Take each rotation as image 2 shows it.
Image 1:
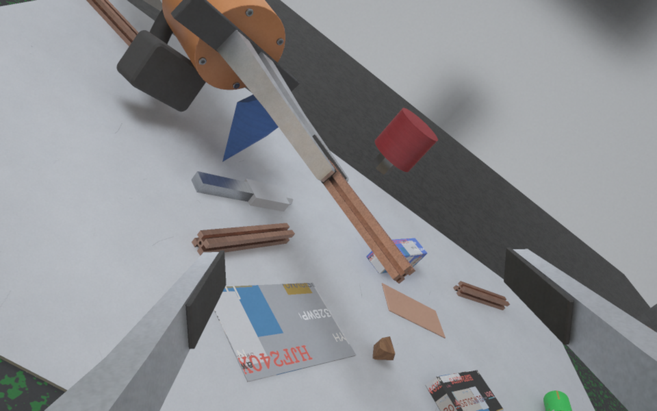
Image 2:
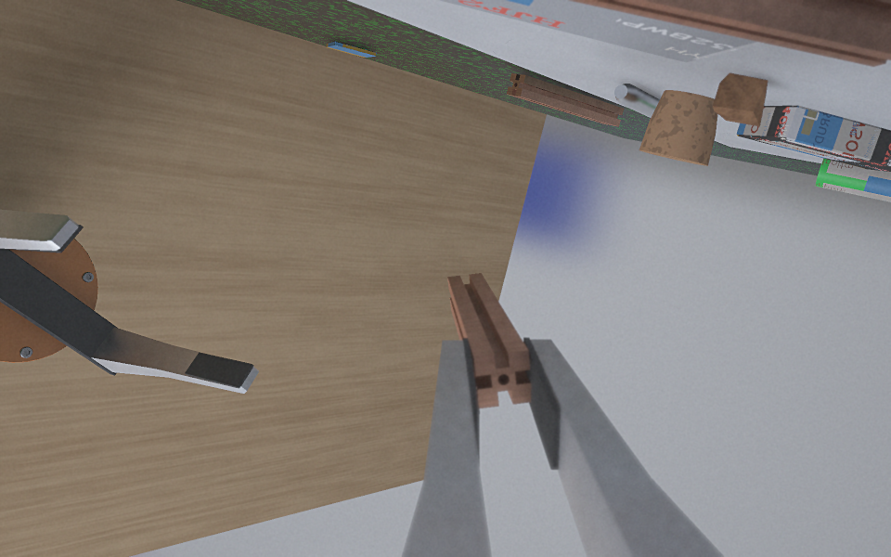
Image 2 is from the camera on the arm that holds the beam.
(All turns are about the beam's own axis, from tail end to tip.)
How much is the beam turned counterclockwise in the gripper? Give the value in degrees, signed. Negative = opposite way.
6
